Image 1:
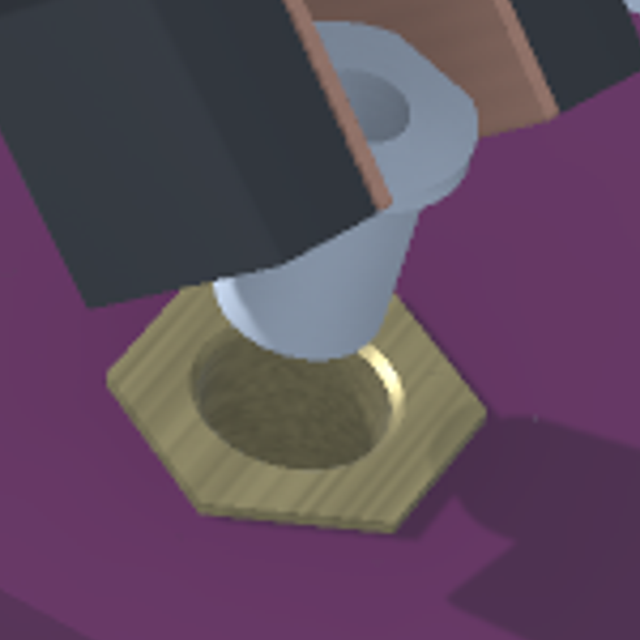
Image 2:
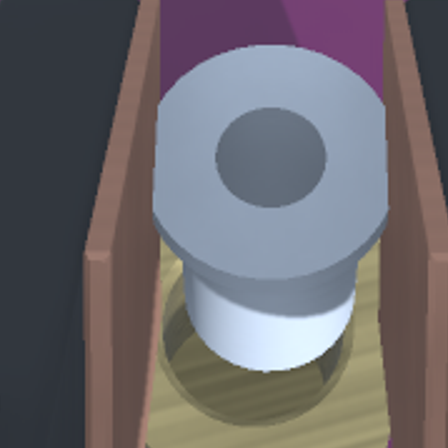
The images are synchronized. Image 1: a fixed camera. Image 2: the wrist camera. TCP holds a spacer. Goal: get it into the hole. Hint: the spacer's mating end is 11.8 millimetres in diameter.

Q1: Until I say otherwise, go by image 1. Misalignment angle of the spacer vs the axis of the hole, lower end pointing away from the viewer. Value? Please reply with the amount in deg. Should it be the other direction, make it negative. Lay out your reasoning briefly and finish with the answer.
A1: Lower end at [299, 295]
10 mm back along its center line: [330, 195]
If it were straight, that would be at [317, 192]
The difference has a component of 0.7 px toward the viewer
At about 10.22 px/mm, that's 0.7 / 10.22 = 0.1 mm
Its tail end leans asin(0.1 / 10) = 1° that way, so its lower end points away from the viewer
So: +1
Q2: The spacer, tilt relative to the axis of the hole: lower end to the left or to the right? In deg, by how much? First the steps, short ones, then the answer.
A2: Lower end at [299, 295]
10 mm back along its center line: [330, 195]
If it were straight, that would be at [317, 192]
The difference has a component of 13.6 px to the right
At about 15.05 px/mm, that's 13.6 / 15.05 = 0.9 mm
Its tail end leans asin(0.9 / 10) = 5° that way, so its lower end points to the left
So: Left, 5 degrees
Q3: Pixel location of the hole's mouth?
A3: [296, 391]
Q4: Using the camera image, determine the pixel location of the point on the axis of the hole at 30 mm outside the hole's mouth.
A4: [353, 81]
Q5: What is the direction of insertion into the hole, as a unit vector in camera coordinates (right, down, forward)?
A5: [-0.01, 0.76, 0.65]
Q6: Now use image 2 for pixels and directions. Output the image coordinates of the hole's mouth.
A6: [253, 323]
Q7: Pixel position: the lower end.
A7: [269, 287]
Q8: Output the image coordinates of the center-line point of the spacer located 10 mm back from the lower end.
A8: [270, 221]
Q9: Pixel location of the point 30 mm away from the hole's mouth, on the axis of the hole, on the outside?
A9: [276, 154]
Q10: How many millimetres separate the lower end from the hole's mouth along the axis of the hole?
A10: 9.4 mm
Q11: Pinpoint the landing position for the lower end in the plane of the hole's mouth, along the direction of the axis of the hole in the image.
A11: [263, 333]
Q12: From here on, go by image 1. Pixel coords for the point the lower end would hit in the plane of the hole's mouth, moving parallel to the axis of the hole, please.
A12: [281, 389]
